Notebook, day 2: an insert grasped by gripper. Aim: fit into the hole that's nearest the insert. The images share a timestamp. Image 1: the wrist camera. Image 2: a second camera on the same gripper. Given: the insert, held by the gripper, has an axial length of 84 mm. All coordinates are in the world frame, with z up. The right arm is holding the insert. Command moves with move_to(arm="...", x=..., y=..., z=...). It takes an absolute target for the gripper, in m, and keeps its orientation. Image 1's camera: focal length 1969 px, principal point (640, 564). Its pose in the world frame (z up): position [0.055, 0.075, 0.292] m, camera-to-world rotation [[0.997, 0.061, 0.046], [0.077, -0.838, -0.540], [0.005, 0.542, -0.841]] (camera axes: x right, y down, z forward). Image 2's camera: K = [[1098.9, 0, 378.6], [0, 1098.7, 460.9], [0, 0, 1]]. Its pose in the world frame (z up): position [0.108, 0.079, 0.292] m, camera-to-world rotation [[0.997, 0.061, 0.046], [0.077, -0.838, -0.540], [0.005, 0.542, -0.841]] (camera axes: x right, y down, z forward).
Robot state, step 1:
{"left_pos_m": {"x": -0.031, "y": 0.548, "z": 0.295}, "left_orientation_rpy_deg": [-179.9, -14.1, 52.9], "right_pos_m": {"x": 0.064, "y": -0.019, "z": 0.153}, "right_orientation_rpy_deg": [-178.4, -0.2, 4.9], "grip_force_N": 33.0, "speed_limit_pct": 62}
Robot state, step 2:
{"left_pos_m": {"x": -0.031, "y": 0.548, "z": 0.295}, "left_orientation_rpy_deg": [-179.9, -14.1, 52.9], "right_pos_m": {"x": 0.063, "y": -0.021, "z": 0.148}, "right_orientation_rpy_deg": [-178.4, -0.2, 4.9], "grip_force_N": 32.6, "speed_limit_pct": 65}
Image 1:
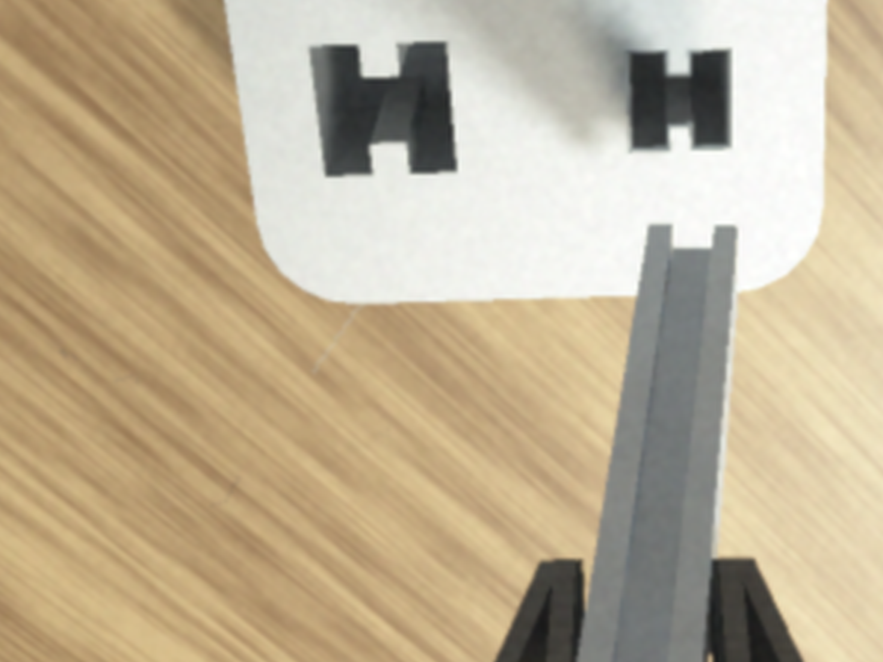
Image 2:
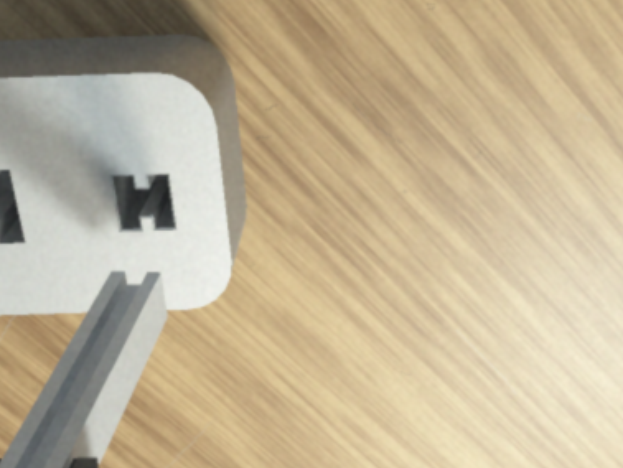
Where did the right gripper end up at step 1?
{"x": 0.064, "y": -0.019, "z": 0.153}
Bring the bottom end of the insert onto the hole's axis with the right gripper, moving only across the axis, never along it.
move_to(arm="right", x=0.061, y=-0.009, z=0.148)
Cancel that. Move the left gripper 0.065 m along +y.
move_to(arm="left", x=-0.031, y=0.613, z=0.295)
